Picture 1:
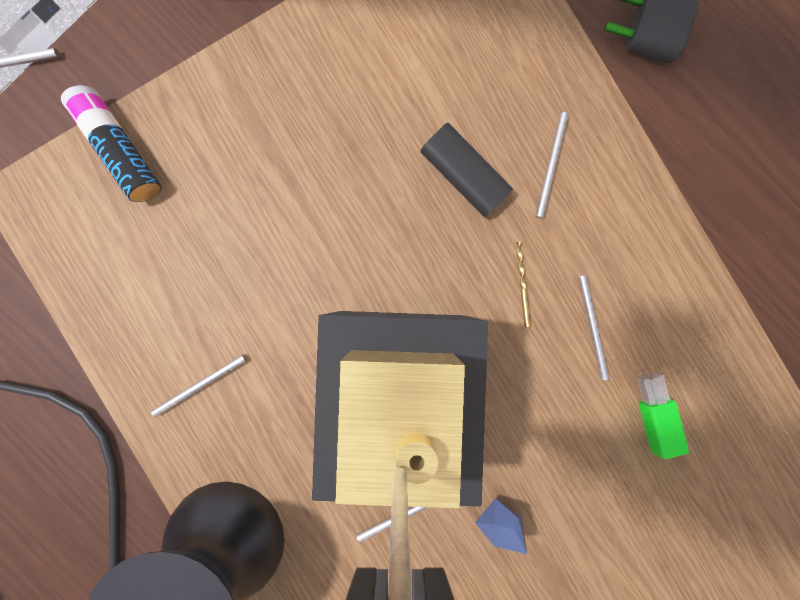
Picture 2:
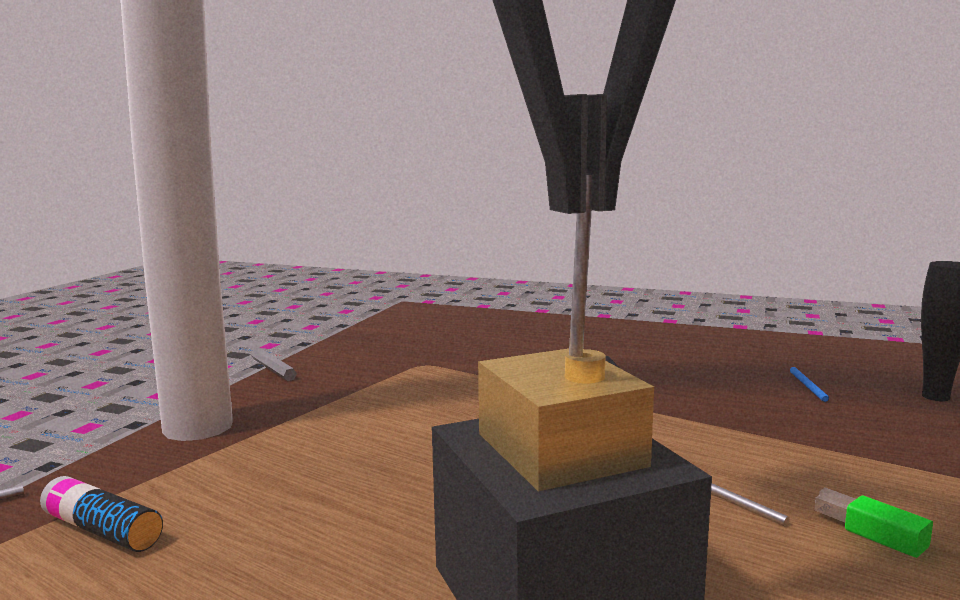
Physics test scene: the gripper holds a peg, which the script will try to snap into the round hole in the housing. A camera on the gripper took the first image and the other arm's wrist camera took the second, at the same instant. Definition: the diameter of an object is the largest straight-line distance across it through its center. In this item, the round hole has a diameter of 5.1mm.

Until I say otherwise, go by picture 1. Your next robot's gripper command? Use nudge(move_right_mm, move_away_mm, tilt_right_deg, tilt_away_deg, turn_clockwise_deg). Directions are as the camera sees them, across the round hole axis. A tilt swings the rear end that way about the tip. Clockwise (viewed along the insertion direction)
nudge(5.8, -2.7, 0, -4, 0)
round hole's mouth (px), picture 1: [416, 462]
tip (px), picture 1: [399, 474]
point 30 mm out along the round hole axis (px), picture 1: [422, 512]
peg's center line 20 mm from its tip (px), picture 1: [399, 512]
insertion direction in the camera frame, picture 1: [0.00, 0.00, 1.00]
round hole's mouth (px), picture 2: [585, 355]
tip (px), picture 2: [575, 354]
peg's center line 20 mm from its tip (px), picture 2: [579, 298]
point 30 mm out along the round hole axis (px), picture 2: [586, 271]
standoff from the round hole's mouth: 2.0 mm
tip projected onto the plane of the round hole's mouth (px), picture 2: [575, 359]
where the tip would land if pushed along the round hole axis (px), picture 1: [399, 472]

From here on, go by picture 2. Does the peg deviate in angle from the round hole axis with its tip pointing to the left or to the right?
left

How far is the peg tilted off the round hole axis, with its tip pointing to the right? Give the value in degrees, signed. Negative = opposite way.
-2.3

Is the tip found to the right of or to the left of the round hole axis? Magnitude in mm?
3.2 mm left

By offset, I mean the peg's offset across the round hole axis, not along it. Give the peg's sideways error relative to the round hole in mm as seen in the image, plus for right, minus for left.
-3.2 mm
